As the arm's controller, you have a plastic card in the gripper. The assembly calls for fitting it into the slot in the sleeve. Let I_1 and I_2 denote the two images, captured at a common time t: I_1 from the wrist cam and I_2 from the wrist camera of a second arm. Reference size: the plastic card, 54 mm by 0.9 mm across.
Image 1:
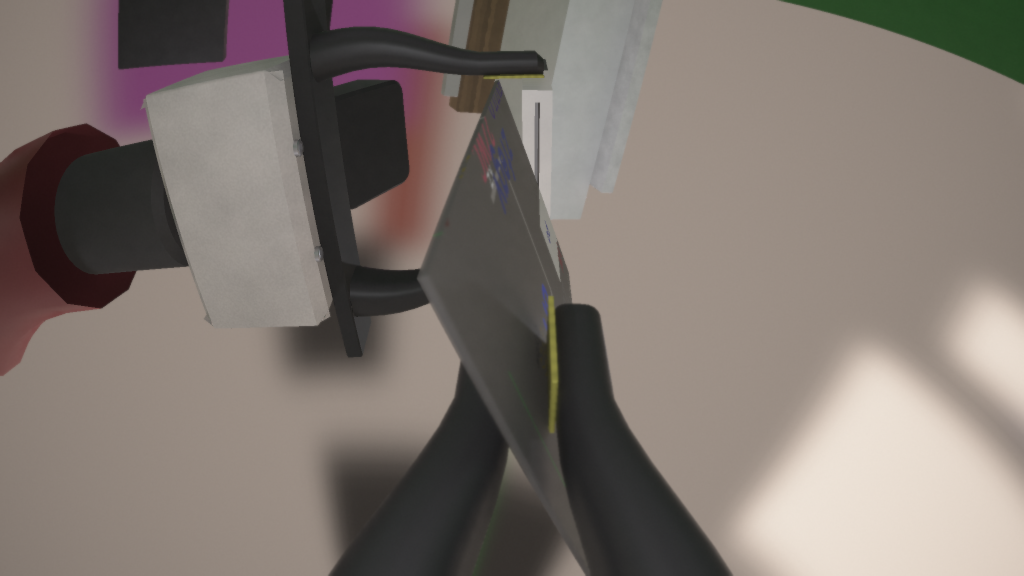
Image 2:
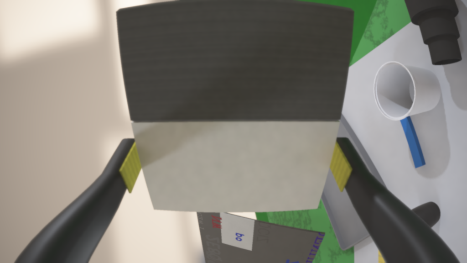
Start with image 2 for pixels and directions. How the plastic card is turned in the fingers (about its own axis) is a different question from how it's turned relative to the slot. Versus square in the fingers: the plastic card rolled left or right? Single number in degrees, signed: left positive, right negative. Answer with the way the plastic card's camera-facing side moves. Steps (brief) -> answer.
Across its tip, its midline runs from (198, 205) to (321, 232)
Square in the fingers, that would run from (192, 220) to (319, 216)
So it's rolled about 19° left
Answer: 19

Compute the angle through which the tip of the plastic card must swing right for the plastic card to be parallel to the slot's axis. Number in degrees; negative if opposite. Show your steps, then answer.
Tip at (258, 220)
30 mm back along its center line: (253, 259)
If it were straight, that would be at (253, 259)
The difference has a component of 0.0 px left
At about 2.07 px/mm, that's 0.0 / 2.07 = 0.0 mm
Its rear end leans asin(0.0 / 30) = 0° that way
Answer: 0

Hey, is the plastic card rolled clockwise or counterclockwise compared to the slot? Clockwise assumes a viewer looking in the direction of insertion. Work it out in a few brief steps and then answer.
Across its tip, its midline runs from (198, 205) to (321, 232)
Matched to the slot, that would run from (192, 220) to (319, 216)
So it's rolled about 19° counterclockwise
Answer: counterclockwise
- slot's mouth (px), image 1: (536, 202)
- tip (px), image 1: (535, 183)
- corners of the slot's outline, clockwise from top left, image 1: (534, 106), (539, 106), (537, 284), (533, 284)
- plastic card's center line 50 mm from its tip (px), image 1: (536, 296)
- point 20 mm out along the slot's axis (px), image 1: (537, 235)
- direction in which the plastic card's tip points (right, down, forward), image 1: [0.04, -0.54, 0.84]
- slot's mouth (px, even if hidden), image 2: (235, 205)
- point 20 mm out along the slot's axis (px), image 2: (235, 236)
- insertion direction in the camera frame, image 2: [0.00, -0.89, -0.46]
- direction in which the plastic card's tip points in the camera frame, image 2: [0.00, -0.89, -0.46]
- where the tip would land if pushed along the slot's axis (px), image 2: (259, 205)
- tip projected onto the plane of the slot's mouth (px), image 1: (535, 171)
